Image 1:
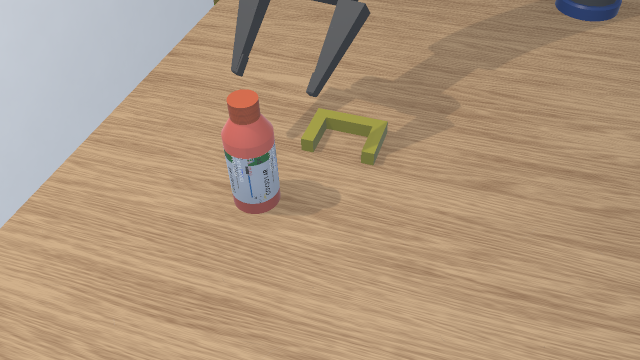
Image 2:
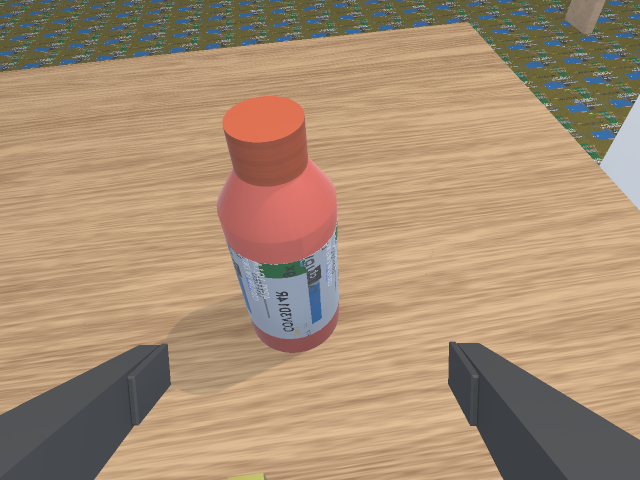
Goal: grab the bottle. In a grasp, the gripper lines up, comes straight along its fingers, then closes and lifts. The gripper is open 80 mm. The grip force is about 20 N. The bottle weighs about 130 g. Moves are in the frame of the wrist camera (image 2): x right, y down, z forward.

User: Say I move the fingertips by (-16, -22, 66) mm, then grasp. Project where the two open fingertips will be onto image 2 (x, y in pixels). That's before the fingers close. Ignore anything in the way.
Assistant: (186, 271) and (366, 269)

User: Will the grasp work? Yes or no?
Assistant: Yes
